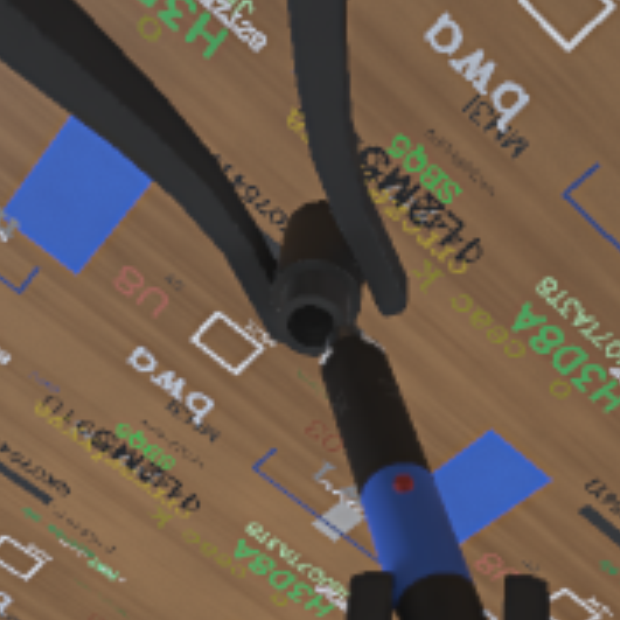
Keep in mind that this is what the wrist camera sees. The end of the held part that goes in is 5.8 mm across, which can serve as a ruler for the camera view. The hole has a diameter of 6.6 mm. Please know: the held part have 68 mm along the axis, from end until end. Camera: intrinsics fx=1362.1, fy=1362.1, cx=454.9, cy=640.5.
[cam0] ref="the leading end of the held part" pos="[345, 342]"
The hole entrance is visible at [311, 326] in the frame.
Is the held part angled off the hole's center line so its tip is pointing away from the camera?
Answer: yes
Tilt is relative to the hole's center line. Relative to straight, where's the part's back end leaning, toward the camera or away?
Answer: It's leaning toward the camera.
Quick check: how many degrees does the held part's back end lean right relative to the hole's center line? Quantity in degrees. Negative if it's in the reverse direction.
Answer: 14.1
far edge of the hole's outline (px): [308, 347]
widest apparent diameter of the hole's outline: 49 px
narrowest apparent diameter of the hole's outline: 42 px
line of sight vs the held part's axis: 32.5 deg
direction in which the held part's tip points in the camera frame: [-0.24, -0.67, 0.70]
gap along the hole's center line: 3 mm
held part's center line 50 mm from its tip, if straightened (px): [313, 594]
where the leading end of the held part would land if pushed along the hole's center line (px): [347, 330]
